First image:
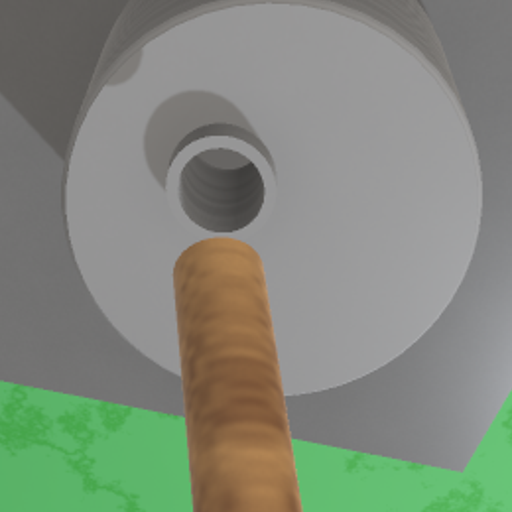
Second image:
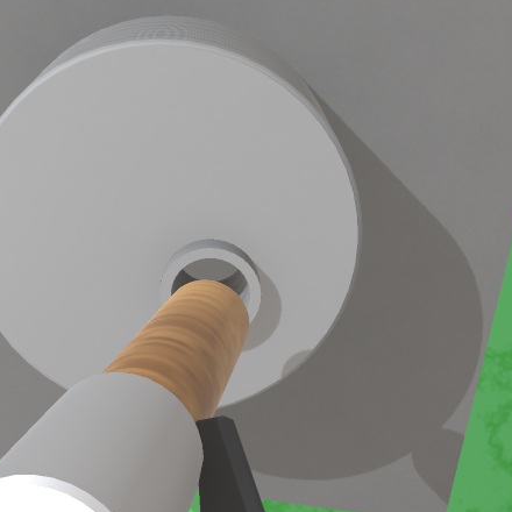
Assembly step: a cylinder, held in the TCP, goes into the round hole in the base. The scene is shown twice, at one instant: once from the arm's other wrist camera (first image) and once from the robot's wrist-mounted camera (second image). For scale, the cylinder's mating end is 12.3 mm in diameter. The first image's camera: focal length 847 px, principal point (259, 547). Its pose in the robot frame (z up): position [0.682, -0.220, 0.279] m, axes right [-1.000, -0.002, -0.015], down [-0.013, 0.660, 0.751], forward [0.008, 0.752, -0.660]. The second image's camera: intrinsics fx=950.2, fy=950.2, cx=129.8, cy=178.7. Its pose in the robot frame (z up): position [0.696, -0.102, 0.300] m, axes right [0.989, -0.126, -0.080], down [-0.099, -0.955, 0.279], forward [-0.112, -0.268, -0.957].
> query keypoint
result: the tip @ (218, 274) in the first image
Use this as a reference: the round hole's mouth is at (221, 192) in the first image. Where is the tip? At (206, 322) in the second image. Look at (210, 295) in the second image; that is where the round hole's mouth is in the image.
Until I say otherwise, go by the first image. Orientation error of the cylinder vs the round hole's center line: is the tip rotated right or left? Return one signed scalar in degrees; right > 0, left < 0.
-9
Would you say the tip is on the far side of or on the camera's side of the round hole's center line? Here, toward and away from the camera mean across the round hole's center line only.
Far side
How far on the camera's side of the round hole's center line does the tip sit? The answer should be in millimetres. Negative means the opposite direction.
-3.0
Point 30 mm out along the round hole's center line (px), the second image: (210, 386)
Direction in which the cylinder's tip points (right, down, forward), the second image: [0.23, -0.09, 0.97]
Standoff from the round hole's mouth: 16.9 mm
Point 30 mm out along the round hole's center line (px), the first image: (210, 309)
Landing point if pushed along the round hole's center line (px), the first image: (223, 212)
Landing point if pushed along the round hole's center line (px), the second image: (206, 277)
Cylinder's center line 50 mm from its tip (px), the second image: (122, 451)
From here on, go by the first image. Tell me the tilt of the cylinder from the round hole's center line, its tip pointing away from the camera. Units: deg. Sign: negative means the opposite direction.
-11
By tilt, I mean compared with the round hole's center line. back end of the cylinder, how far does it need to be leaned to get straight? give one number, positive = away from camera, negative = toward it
-11°
